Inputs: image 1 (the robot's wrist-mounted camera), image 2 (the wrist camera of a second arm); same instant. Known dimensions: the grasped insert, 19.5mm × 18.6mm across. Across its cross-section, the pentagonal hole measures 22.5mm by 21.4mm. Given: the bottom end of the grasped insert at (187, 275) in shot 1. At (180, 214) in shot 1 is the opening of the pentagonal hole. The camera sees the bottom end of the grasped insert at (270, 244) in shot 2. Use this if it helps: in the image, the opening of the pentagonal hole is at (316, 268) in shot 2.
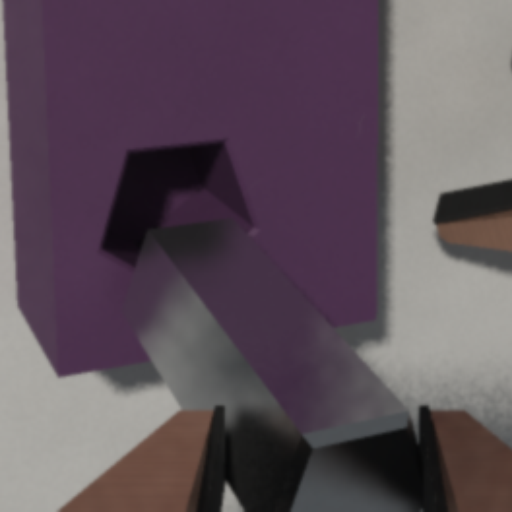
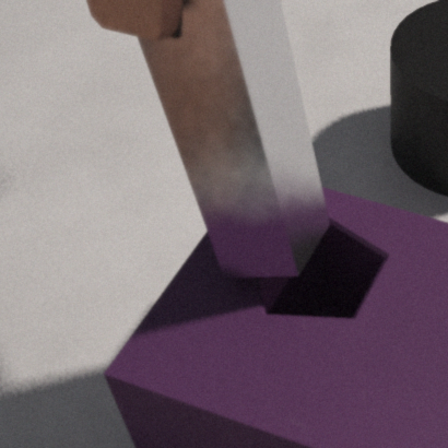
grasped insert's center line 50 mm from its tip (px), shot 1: (340, 477)
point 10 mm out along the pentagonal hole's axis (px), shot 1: (204, 235)
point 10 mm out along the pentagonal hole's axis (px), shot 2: (311, 226)
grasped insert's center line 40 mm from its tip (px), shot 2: (208, 33)
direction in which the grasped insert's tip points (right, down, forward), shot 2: [0.10, 0.66, 0.74]
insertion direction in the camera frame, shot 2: [-0.01, 0.64, 0.77]
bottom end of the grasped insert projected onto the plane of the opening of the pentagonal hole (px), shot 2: (272, 254)
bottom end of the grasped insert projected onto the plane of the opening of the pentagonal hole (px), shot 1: (181, 269)
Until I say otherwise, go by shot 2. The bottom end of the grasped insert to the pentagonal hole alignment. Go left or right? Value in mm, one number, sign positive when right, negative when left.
6.9
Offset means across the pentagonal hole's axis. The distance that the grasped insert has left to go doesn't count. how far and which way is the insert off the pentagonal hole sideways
6.9 mm left
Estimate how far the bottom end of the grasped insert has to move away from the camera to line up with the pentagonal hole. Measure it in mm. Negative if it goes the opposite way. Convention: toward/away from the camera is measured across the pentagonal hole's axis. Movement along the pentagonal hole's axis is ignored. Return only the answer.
-4.3
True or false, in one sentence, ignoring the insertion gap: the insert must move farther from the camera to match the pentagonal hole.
False, it must not move farther from the camera.
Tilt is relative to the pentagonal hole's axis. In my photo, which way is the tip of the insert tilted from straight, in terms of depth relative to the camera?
Toward the camera
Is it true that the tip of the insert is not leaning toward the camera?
No
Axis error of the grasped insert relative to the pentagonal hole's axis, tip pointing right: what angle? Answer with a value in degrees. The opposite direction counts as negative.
6
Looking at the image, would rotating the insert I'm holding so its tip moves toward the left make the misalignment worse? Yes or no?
No
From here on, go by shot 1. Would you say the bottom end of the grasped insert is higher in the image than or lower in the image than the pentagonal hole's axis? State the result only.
lower
